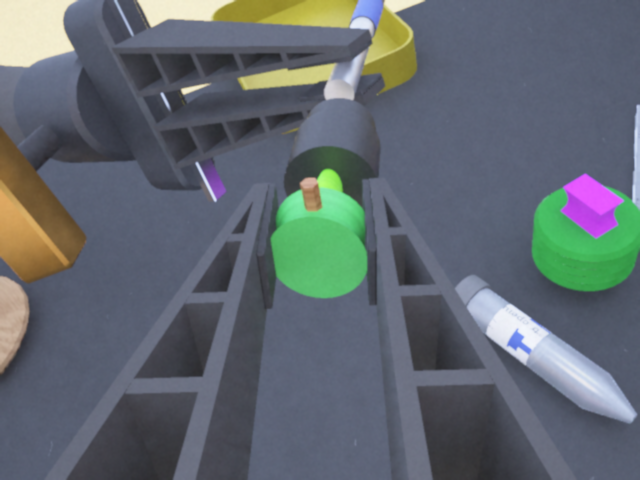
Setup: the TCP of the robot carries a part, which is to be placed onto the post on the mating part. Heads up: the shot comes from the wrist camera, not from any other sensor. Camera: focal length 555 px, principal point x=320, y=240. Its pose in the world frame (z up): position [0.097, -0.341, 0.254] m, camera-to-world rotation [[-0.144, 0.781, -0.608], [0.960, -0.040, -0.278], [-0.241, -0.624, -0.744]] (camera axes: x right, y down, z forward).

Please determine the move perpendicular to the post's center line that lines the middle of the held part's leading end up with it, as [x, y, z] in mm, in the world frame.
[-0.2, -3.8, 1.2]
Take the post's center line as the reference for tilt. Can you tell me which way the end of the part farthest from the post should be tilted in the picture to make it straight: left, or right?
Left
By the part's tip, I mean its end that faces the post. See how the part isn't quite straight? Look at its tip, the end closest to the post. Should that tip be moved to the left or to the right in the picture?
Right
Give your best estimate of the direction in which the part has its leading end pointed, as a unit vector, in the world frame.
[-0.98, -0.07, -0.17]
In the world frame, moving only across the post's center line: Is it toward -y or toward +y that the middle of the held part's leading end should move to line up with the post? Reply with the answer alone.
-y
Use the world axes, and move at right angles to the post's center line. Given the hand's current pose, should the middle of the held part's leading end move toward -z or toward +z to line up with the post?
+z
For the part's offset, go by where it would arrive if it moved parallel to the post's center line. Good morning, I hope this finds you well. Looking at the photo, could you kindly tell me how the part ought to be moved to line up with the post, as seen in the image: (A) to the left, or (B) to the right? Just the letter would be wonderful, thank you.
A
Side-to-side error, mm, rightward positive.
3.9 mm
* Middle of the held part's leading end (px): x=340, y=129
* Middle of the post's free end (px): x=339, y=93
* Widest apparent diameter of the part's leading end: 71 px
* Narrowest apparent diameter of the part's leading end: 62 px
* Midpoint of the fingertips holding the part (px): x=320, y=207
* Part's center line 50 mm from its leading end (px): x=320, y=242
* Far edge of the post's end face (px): x=334, y=106
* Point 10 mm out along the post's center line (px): x=334, y=108
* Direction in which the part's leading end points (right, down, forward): [0.12, -0.66, 0.75]
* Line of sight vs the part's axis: 30°
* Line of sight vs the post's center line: 28°
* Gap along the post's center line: 22.0 mm
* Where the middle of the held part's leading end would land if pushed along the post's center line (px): x=351, y=95
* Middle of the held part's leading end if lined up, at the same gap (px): x=327, y=127
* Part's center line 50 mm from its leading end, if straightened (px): x=305, y=240
